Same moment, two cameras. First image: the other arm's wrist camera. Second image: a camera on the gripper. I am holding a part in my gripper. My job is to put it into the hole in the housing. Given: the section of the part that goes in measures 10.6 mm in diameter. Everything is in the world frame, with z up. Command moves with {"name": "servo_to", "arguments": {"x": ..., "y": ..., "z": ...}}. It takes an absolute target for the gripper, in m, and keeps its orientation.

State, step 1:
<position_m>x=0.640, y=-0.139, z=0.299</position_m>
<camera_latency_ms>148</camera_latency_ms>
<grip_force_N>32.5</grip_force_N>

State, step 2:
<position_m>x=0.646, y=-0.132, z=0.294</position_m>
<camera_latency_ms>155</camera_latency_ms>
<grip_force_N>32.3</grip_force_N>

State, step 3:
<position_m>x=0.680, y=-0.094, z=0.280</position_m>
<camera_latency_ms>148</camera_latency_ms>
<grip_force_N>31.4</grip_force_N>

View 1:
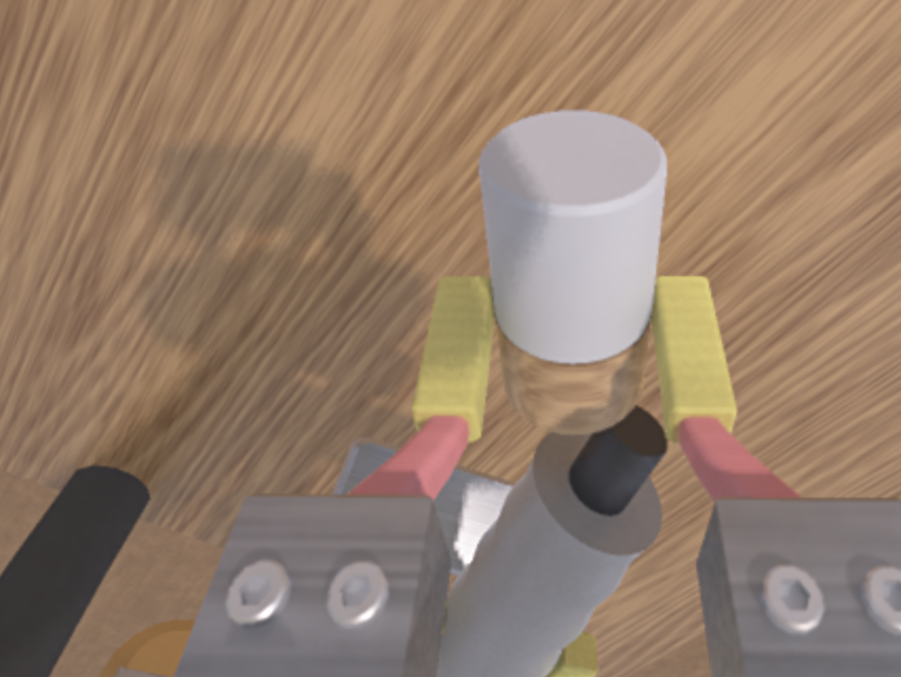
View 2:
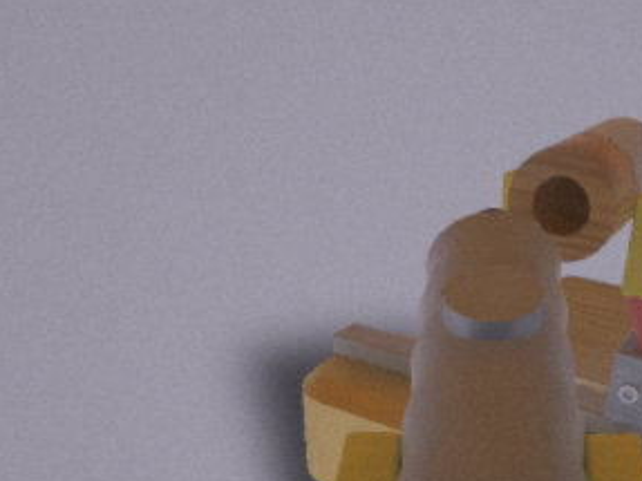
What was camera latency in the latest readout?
148 ms
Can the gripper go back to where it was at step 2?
{"name": "servo_to", "arguments": {"x": 0.646, "y": -0.132, "z": 0.294}}
